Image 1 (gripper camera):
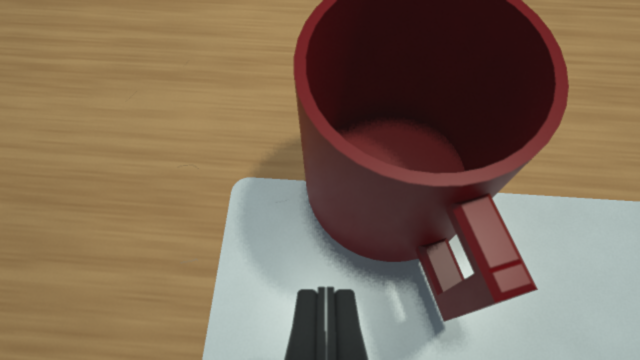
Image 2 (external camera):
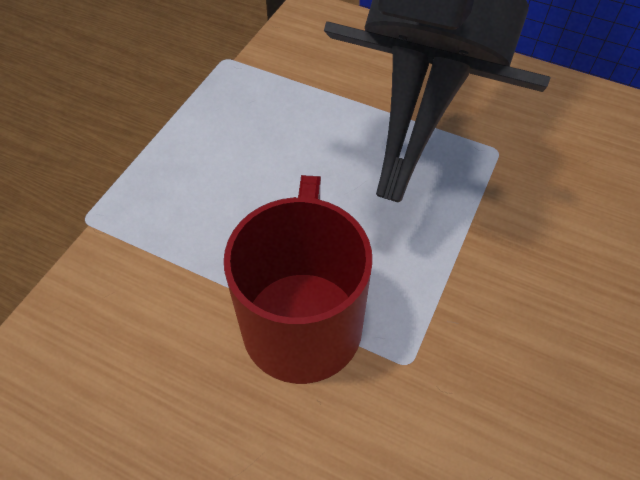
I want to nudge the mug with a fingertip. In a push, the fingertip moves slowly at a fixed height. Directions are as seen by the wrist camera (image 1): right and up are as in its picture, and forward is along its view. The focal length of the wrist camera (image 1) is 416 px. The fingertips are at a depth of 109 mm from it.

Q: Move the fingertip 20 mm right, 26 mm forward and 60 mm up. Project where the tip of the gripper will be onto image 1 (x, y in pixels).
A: (385, 100)

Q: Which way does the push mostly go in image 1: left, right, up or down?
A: up

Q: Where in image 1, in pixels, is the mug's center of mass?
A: (406, 156)

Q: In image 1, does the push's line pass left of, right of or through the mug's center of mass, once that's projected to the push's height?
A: Left of it

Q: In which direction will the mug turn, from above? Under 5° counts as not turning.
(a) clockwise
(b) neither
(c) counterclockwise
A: a
